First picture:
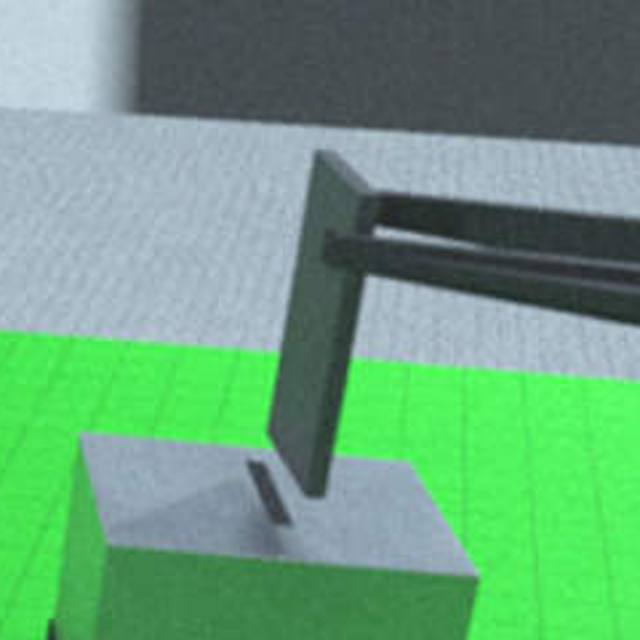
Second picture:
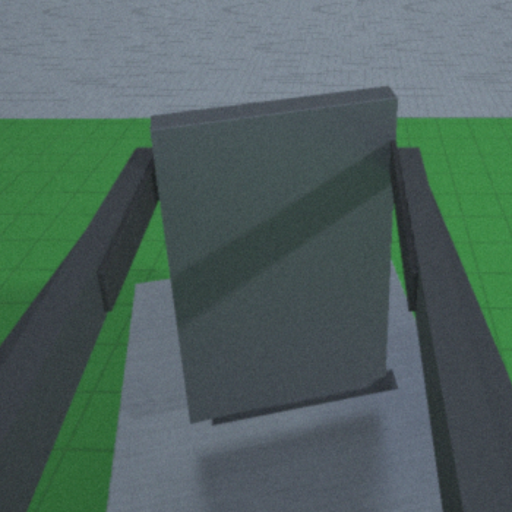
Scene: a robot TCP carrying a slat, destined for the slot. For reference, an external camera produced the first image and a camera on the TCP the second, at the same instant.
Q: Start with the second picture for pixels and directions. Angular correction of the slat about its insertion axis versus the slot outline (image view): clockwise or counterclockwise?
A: clockwise
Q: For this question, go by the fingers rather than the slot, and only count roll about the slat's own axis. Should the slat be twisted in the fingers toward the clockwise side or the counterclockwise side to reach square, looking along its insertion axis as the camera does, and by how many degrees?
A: the clockwise side, 15 degrees
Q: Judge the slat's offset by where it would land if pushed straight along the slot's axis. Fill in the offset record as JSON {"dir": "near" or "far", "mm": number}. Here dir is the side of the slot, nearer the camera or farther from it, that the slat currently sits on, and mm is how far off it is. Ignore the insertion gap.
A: {"dir": "near", "mm": 5.7}
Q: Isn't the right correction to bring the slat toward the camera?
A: No
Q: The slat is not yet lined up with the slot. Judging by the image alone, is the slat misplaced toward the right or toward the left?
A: Toward the left
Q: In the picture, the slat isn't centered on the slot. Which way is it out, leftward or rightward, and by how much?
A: Leftward, 4.5 mm
